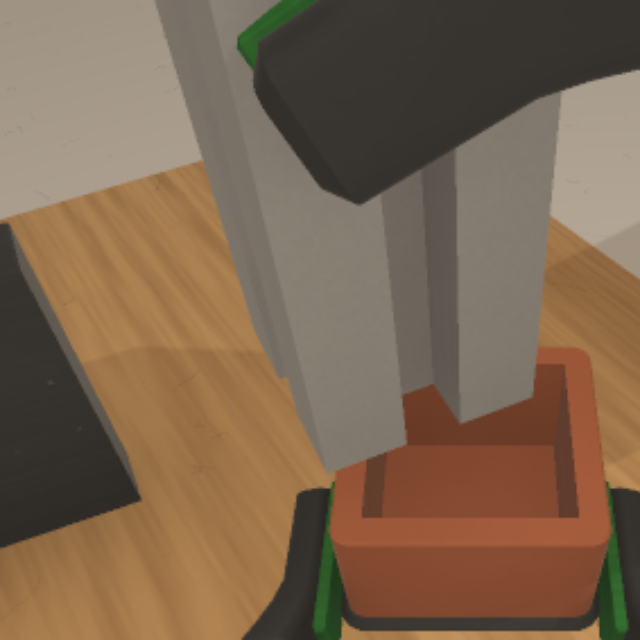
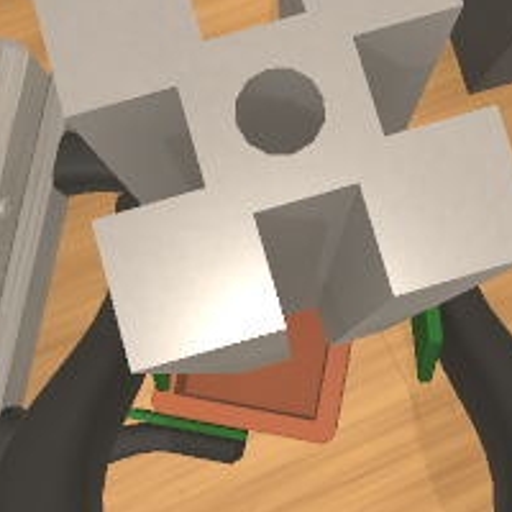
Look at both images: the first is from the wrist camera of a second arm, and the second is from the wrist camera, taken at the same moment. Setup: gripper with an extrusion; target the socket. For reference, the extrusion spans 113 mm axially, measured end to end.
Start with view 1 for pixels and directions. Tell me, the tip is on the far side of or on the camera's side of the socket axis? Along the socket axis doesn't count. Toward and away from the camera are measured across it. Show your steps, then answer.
Tip at [388, 362], socket at [470, 435]
Gap along the axis ≈ 10.3 mm
Pushed straight in, it lands at [394, 413]
Its miss has a component of 26.5 px away from the camera
Scale that way ≈ 4.93 px/mm
Offset = 26.5 / 4.93 = 5.4 mm
=> far side
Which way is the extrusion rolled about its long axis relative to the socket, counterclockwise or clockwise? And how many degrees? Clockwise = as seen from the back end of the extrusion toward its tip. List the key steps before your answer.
Across its tip, its midline runs from [288, 397] to [482, 330]
Matched to the socket, that would run from [283, 362] to [494, 362]
So it's rolled about 27° counterclockwise
=> 27° counterclockwise
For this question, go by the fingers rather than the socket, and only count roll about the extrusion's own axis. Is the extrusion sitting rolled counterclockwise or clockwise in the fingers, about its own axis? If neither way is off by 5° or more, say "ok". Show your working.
Across its tip, its midline runs from [288, 397] to [482, 330]
Square in the fingers, that would run from [282, 379] to [491, 347]
So it's rolled about 14° counterclockwise
=> counterclockwise
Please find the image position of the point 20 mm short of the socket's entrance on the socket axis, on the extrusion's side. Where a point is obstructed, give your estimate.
[470, 331]
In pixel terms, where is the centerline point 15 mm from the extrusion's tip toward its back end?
[378, 273]
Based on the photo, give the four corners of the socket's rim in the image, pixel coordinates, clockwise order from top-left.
[376, 364], [564, 364], [579, 518], [361, 518]
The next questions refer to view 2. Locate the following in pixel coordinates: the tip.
[288, 280]
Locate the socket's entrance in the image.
[257, 336]
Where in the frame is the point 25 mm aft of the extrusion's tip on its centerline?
[288, 265]
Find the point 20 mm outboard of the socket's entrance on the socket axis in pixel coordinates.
[253, 331]
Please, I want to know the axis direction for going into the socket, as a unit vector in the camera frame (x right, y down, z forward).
[0.01, 0.14, 0.99]
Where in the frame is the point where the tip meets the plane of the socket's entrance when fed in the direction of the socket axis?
[289, 286]
